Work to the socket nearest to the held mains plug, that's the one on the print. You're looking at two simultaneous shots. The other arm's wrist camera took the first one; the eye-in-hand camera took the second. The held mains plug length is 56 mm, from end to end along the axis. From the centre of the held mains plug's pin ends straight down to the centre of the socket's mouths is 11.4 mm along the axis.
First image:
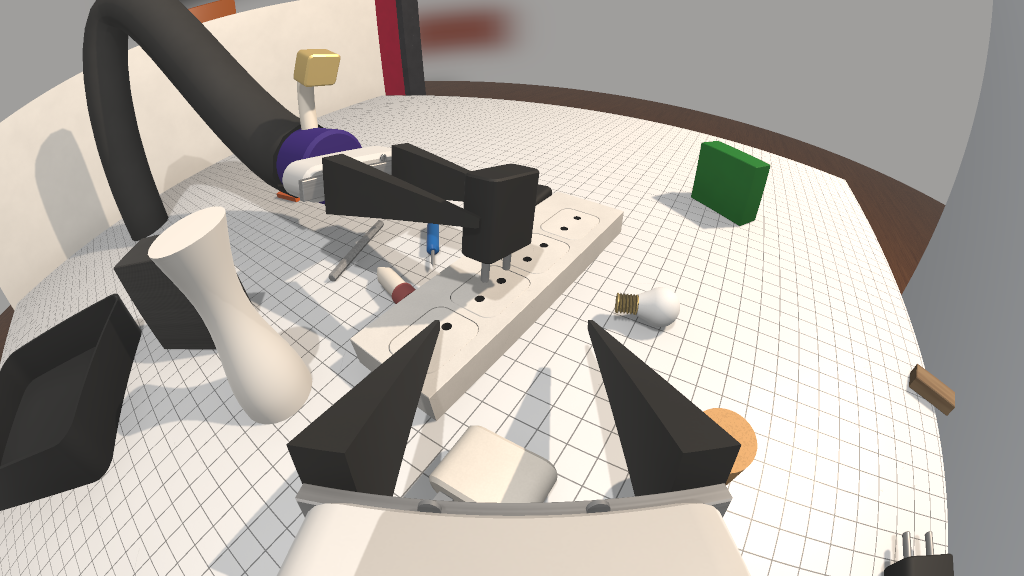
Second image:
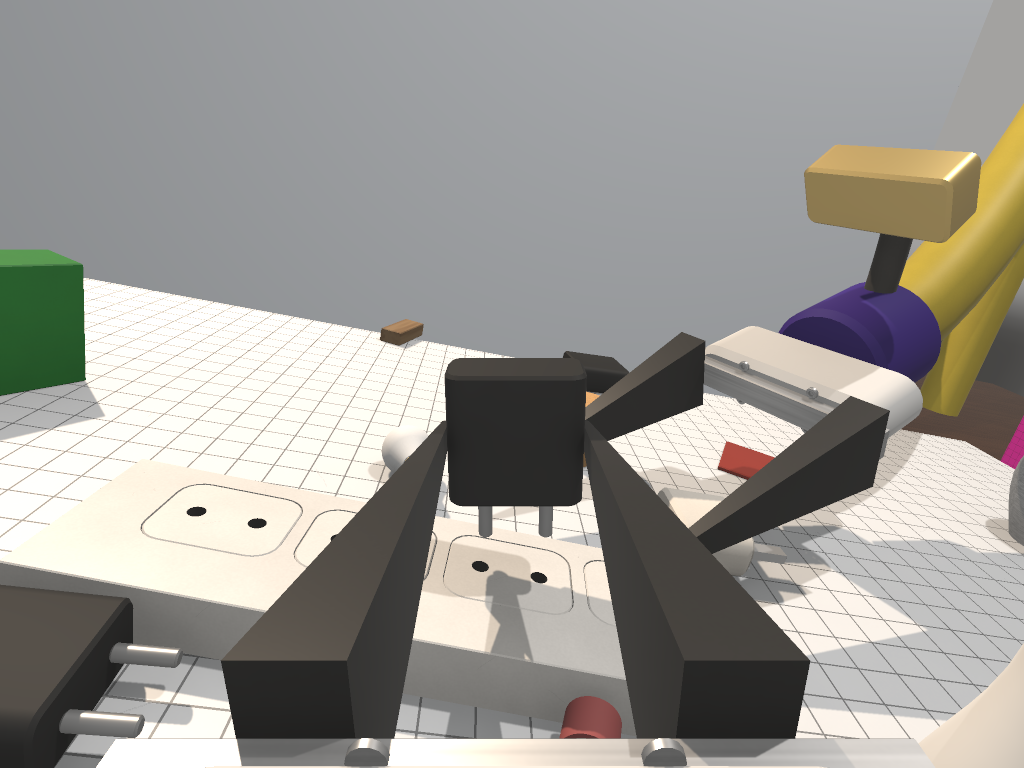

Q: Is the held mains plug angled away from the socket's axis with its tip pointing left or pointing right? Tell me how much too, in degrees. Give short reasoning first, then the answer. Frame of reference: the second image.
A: Tip at [515, 534]
50 mm back along its center line: [515, 385]
If it were straight, that would be at [550, 389]
The difference has a component of 34.4 px left
At about 3.43 px/mm, that's 34.4 / 3.43 = 10.0 mm
Its top leans asin(10.0 / 50) = 12° that way, so its tip points right
=> 12° right

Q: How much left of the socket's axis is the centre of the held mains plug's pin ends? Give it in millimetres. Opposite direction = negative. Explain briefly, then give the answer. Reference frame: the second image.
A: Tip at [515, 534], socket at [509, 571]
Gap along the axis ≈ 11.4 mm
Pushed straight in, it lands at [508, 564]
Its miss has a component of 3.0 px left
Scale that way ≈ 3.13 px/mm
Offset = 3.0 / 3.13 = 1.0 mm
=> 1.0

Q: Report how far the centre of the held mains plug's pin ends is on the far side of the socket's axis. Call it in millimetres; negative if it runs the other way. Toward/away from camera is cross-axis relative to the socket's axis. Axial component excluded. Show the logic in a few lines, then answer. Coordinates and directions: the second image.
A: The second image: tip at [515, 534], socket at [509, 571]
The first image: tip at [495, 274], socket at [490, 289]
Let g be the gap along the axis, d the offset away from the second image's camera, and s the offset to the right in the second image
s ≈ -0.9 mm
In the second image it looks 11.5 mm out along the axis: 0.81 g + 0.58 d = 11.5
In the first image it looks 7.5 mm out along the axis: 0.78 g - 0.46 d - 0.42 s = 7.5
Solving: g = 11.4 mm, d = 3.9 mm
=> 3.9
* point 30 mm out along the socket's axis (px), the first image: [487, 243]
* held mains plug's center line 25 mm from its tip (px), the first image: [499, 230]
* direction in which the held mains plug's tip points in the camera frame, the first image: [-0.09, 0.86, 0.50]
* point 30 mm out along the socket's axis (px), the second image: [529, 489]
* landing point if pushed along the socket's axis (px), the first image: [496, 291]
